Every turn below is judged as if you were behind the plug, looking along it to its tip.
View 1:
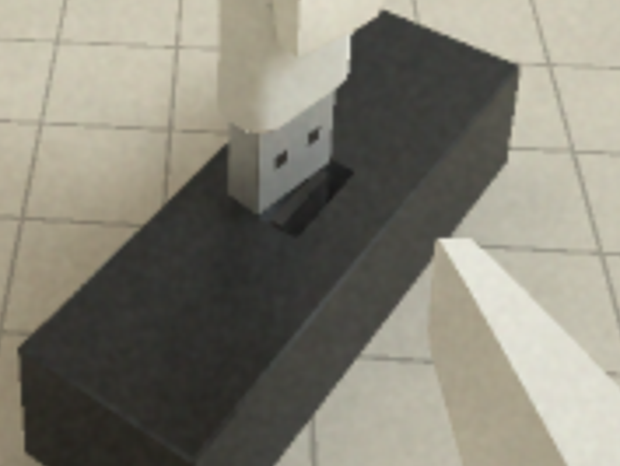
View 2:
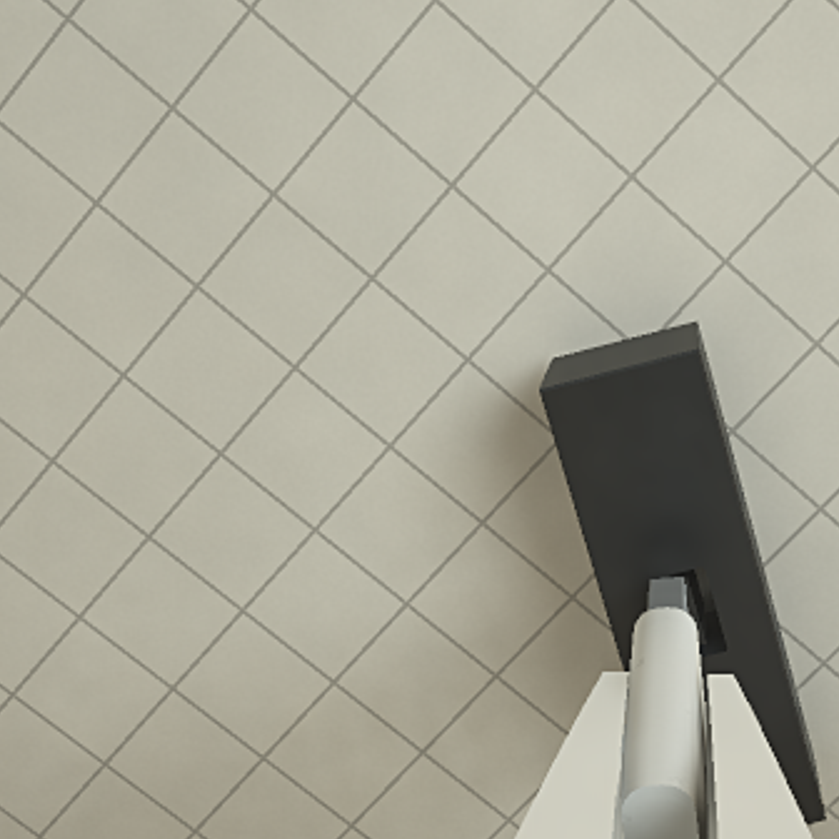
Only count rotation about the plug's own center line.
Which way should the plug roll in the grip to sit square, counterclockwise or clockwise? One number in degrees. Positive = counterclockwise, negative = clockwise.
-7
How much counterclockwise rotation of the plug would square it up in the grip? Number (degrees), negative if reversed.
-7
